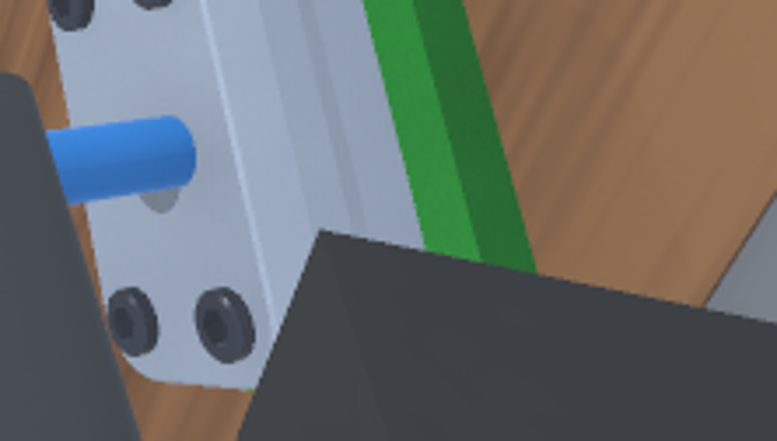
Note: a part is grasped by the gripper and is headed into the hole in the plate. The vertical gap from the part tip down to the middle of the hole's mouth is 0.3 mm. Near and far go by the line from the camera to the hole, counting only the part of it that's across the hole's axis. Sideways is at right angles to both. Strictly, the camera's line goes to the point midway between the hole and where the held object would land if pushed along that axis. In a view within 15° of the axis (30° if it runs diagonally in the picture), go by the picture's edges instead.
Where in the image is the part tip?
[173, 151]

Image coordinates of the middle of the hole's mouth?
[154, 173]

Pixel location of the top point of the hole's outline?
[145, 134]

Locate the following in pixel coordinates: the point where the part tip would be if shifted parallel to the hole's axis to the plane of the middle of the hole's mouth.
[175, 150]

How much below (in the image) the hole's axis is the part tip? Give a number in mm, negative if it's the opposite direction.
-1.6

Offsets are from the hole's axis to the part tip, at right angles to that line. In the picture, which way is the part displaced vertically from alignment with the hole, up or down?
Up

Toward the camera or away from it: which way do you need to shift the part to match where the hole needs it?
Away

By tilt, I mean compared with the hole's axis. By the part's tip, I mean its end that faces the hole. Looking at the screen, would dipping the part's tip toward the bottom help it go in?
No

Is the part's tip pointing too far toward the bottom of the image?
Yes
